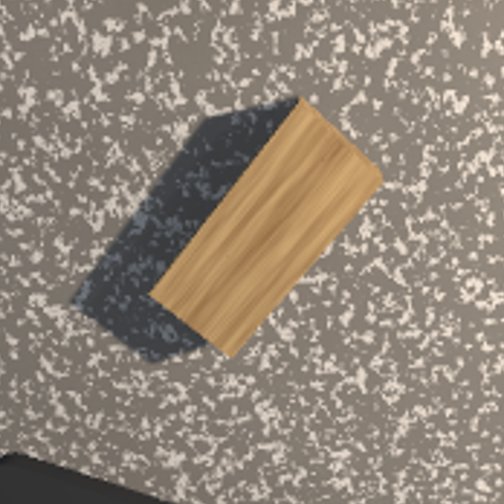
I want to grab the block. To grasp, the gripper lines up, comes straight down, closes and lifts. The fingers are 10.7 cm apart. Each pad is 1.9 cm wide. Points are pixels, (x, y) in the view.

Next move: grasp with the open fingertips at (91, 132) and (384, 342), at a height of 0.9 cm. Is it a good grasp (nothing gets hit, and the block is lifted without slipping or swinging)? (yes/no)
yes
